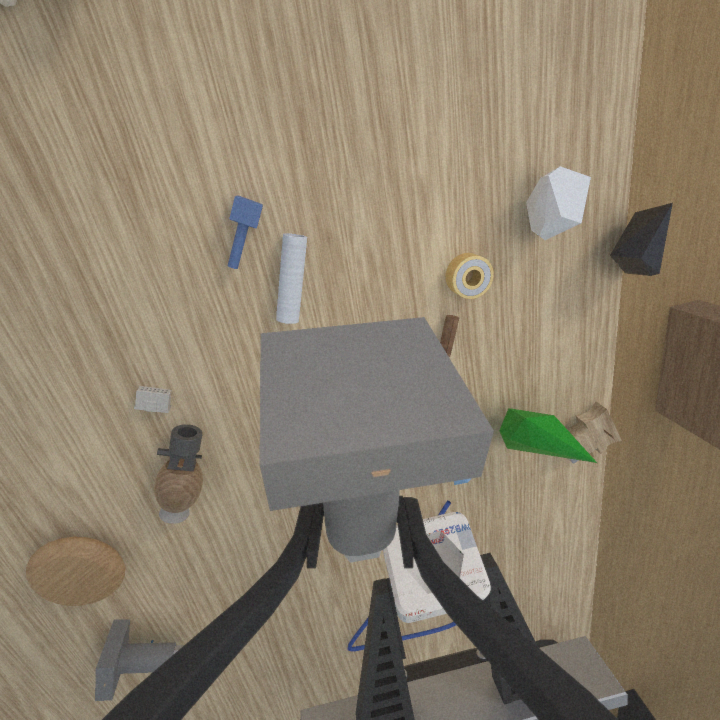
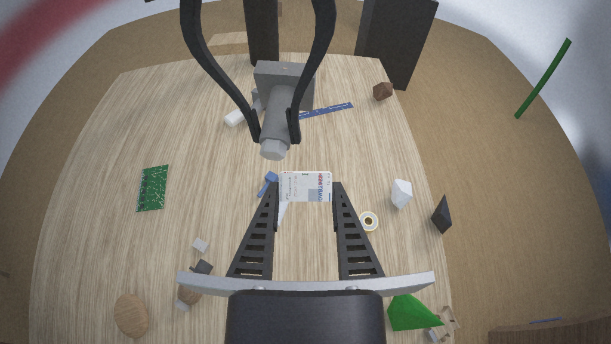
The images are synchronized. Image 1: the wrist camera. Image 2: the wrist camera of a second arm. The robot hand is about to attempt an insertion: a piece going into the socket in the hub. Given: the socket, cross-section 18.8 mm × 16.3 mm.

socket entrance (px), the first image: [434, 561]
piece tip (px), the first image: [359, 537]
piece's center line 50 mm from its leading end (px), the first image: [359, 416]
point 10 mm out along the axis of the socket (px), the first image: [436, 552]
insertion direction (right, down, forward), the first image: [0.08, 0.62, 0.78]
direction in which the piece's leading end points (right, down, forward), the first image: [0.00, 0.80, 0.60]
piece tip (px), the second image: [272, 156]
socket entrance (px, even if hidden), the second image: [305, 172]
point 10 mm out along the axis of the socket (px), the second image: [305, 155]
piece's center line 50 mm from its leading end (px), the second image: [285, 93]
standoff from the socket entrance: 10.9 mm
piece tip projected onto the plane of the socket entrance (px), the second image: [271, 173]
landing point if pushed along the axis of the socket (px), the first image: [362, 547]
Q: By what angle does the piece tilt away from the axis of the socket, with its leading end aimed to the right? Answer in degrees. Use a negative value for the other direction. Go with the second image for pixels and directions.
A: -8
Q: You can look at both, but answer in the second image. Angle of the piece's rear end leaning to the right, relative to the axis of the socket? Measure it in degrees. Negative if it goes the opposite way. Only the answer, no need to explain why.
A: 8
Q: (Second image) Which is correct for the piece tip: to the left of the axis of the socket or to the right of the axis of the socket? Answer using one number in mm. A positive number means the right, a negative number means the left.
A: -20.2
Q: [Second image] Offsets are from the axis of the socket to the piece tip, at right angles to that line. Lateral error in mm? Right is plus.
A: -20.2 mm
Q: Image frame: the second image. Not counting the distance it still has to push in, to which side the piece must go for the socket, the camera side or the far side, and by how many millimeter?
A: To the camera side, 10.3 mm.
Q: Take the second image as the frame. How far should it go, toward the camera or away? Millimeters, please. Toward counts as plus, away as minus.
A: +10.3 mm
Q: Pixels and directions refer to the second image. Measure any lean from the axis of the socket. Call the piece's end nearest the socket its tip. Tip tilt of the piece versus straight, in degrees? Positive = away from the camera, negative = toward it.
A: -13°
